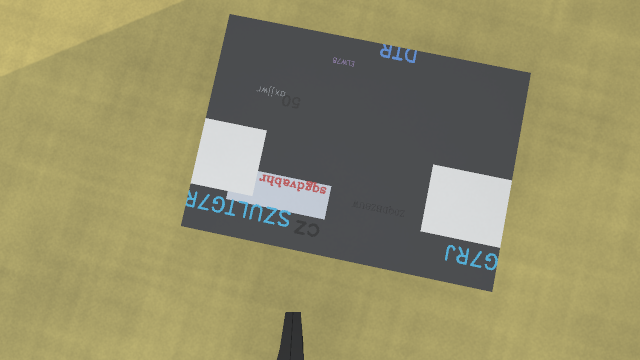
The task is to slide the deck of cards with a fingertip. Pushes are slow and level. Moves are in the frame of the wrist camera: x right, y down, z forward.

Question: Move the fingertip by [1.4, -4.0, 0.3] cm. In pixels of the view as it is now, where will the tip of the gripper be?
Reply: [344, 185]

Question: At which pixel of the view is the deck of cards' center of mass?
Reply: [355, 153]

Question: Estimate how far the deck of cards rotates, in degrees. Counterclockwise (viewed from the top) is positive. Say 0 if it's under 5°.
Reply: 0
